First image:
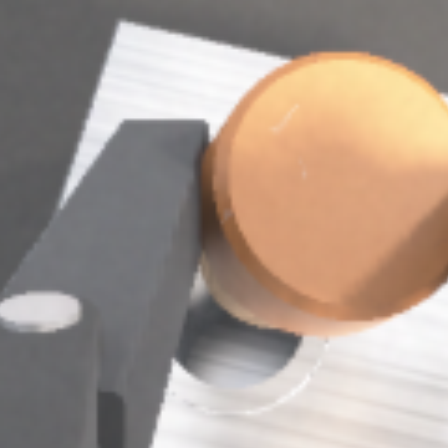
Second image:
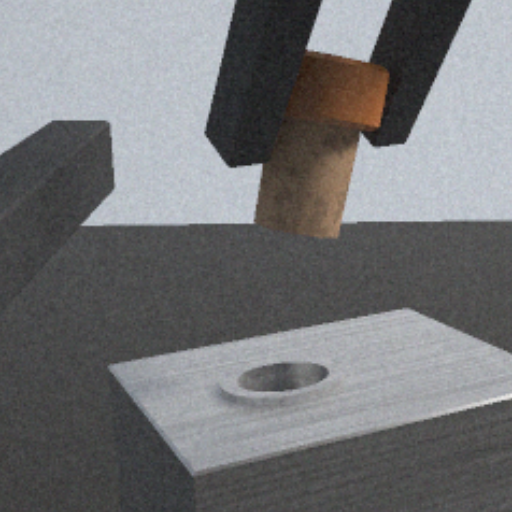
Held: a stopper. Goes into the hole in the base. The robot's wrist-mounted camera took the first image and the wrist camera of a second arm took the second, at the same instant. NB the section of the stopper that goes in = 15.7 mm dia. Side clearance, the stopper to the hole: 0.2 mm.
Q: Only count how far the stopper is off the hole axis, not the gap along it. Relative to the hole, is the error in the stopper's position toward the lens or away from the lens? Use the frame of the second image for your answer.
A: Away from the lens

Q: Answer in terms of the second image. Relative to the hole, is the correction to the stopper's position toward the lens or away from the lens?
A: Toward the lens

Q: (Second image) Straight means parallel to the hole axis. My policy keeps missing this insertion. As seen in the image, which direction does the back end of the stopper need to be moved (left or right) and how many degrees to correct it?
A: Left, 15 degrees

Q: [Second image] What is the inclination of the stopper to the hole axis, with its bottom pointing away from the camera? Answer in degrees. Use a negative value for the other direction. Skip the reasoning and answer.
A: -3

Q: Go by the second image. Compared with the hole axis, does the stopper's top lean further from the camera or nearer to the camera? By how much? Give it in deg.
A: Further, 3°

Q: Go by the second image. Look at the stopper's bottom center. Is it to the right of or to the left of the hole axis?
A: Right

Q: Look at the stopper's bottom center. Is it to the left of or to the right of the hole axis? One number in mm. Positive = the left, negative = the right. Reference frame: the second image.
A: -4

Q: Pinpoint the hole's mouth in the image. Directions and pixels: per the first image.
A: (234, 317)

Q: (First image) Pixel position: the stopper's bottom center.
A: (273, 251)

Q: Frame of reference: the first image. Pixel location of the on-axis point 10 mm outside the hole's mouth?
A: (229, 293)

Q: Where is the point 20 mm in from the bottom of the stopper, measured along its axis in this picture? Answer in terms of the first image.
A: (321, 208)

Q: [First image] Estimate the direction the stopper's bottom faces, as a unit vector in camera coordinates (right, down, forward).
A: [-0.24, 0.24, 0.94]

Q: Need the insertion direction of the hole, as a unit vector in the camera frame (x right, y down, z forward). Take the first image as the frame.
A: [-0.01, 0.35, 0.94]

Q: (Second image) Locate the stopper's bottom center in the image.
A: (296, 228)

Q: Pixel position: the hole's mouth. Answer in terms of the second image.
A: (282, 376)

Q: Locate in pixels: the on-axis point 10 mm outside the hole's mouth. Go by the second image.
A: (278, 320)

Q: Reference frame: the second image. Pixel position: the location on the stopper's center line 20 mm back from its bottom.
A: (317, 116)

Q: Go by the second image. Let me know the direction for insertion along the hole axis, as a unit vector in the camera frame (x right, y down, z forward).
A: [0.06, 0.99, 0.10]

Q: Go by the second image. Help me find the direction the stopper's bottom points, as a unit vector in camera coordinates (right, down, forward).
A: [-0.19, 0.98, 0.01]

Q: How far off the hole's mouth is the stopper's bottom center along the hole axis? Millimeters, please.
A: 25 mm

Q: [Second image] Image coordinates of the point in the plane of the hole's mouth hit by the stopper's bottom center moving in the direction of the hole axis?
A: (306, 368)

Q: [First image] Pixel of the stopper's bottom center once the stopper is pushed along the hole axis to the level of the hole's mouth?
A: (280, 316)

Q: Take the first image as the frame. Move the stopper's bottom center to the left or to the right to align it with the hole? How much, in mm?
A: Left, 5 mm

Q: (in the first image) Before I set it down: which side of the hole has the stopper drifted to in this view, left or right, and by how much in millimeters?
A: Right, 5 millimeters
